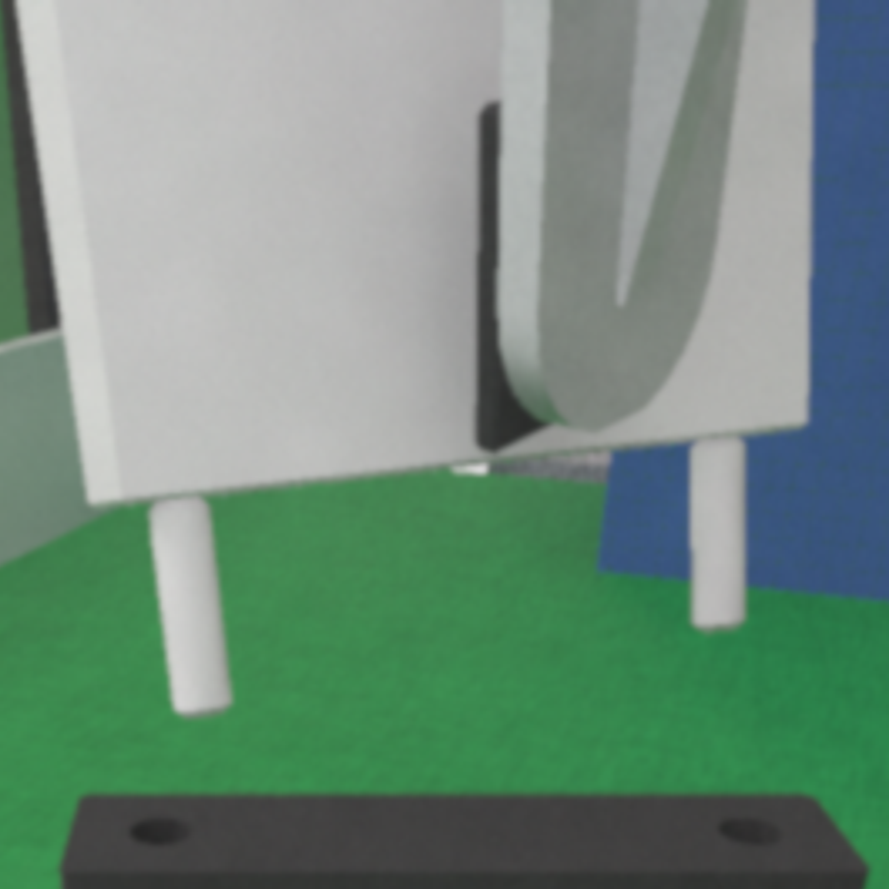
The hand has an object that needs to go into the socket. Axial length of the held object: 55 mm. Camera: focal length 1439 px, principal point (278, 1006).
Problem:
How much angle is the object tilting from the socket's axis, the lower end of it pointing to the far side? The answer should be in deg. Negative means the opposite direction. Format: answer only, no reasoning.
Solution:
-12
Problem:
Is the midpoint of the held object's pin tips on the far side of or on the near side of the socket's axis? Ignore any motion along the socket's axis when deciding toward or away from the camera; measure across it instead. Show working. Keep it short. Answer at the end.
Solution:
Lower end at (478, 668), socket at (455, 831)
Gap along the axis ≈ 10.4 mm
Pushed straight in, it lands at (469, 792)
Its miss has a component of 39.5 px to the far side
Scale that way ≈ 5.2 px/mm
Offset = 39.5 / 5.2 = 7.6 mm
Final answer: far side
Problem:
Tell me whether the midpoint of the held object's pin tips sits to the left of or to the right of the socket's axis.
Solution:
right
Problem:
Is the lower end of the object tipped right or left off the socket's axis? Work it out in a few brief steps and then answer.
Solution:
Lower end at (478, 668)
30 mm back along its center line: (452, 241)
If it were straight, that would be at (511, 234)
The difference has a component of 59.5 px left
At about 14.56 px/mm, that's 59.5 / 14.56 = 4.1 mm
Its upper end leans asin(4.1 / 30) = 8° that way, so its lower end points right
Final answer: right
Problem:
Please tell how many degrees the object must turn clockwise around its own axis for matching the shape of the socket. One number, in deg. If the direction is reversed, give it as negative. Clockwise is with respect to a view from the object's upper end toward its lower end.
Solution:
23
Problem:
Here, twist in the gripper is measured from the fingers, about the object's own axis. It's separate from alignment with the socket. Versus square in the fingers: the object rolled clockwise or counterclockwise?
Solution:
clockwise
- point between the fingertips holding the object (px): (462, 381)
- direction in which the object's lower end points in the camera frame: [0.11, 0.94, 0.33]
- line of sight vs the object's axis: 83 deg
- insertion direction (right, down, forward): [0.00, 0.85, 0.53]
